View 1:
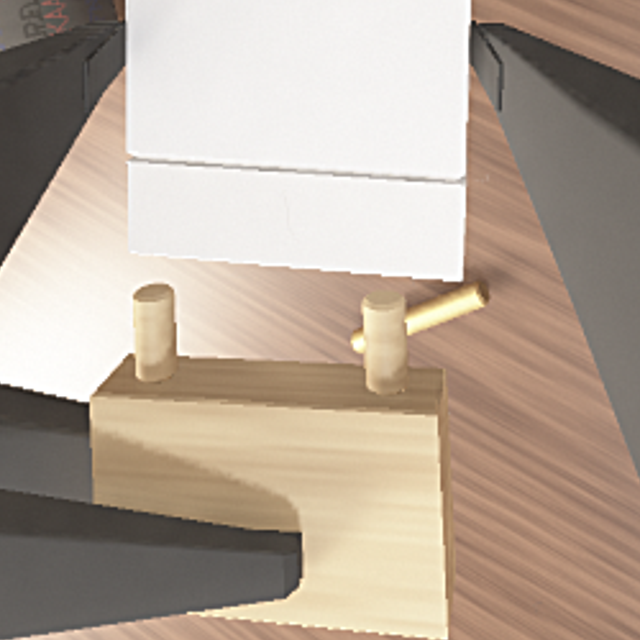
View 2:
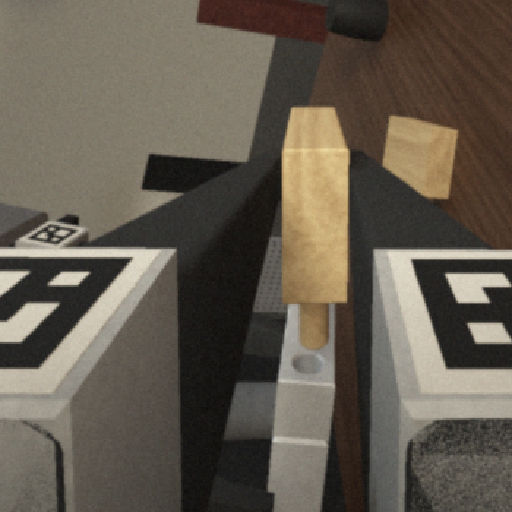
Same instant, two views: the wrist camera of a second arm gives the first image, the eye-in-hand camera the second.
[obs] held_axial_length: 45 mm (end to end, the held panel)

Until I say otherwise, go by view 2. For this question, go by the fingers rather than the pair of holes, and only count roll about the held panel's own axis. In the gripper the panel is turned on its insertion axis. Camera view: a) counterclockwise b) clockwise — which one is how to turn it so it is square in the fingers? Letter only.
b
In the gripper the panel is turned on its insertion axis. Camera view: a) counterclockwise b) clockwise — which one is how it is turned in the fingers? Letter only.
a
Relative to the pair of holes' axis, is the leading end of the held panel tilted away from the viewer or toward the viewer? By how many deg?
4.2 deg toward
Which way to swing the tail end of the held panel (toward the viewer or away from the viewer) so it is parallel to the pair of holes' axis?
Toward
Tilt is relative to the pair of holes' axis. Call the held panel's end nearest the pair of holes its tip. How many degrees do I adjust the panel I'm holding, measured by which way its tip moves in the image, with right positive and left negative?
-5.5°
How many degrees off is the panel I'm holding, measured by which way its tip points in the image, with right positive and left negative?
5.5°
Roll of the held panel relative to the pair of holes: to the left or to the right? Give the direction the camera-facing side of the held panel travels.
Right
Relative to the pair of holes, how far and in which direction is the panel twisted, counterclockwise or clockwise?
It's twisted 2.7° counterclockwise.
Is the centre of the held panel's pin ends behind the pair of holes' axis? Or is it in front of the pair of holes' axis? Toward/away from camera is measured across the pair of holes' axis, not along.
In front
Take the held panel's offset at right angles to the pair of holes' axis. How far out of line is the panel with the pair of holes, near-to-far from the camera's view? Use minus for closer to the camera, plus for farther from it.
-5.3 mm
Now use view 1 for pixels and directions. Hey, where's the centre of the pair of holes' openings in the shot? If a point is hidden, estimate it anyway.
[300, 247]
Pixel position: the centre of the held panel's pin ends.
[265, 293]
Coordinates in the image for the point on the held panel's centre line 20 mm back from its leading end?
[271, 425]
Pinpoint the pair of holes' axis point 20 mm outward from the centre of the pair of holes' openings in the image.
[299, 373]
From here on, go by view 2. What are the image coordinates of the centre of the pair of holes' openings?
[311, 313]
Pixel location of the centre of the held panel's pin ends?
[313, 299]
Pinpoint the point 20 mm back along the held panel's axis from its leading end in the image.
[313, 222]
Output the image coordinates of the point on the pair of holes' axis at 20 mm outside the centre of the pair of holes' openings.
[319, 243]
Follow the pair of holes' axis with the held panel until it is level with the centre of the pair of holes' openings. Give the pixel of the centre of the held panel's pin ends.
[310, 326]
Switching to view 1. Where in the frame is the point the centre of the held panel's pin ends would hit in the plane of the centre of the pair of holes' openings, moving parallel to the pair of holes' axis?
[266, 245]
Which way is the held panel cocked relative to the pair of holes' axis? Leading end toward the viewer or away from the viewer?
Away
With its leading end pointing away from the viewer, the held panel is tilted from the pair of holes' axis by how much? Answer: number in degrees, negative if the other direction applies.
6.2
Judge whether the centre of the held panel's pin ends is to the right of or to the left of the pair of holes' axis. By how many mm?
5.1 mm left
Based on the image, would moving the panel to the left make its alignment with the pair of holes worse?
Yes
